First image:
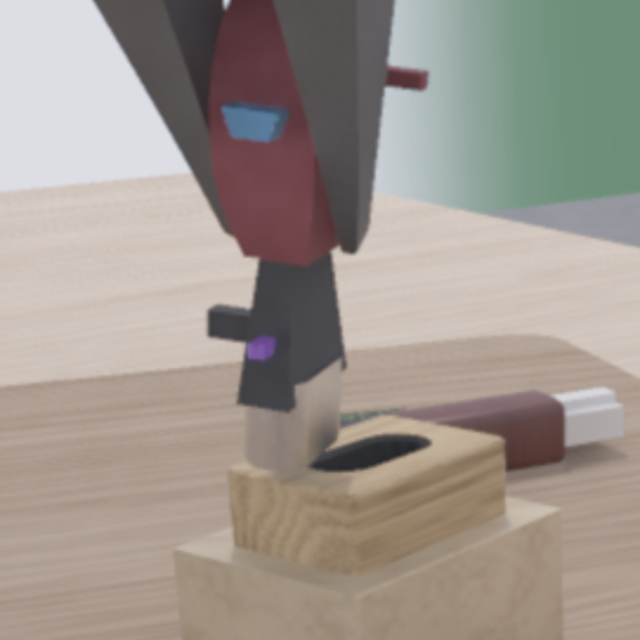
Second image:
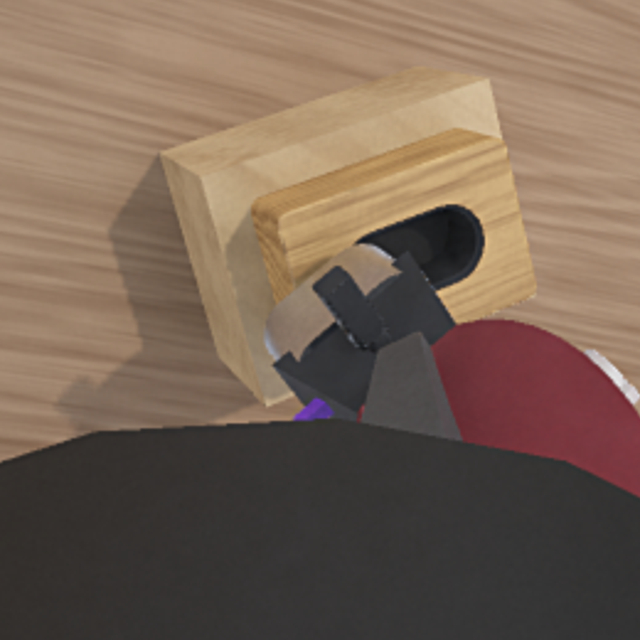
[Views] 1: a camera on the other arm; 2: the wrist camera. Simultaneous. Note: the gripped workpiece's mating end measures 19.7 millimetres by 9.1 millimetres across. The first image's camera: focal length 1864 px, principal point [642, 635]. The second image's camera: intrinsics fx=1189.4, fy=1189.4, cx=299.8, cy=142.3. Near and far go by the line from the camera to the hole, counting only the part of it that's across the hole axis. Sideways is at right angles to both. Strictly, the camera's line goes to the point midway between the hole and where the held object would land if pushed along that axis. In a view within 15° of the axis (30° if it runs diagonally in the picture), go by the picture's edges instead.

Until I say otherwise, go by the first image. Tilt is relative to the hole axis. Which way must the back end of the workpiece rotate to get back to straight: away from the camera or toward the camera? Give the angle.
Away from the camera, 4.1°
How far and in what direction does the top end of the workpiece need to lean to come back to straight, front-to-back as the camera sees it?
4.1° away from the camera
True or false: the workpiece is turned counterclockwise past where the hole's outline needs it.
True
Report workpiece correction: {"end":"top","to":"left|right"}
{"end":"top","to":"left"}
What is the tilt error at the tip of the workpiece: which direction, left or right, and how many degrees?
Left, 4.5°
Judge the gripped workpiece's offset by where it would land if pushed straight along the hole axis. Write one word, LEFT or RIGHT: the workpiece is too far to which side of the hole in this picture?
LEFT
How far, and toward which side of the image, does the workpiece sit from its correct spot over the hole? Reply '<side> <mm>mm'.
left 10.7mm
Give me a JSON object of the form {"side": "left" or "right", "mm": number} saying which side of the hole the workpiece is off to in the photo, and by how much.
{"side": "left", "mm": 10.7}
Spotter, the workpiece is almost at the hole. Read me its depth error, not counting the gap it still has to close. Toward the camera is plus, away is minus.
+10.6 mm
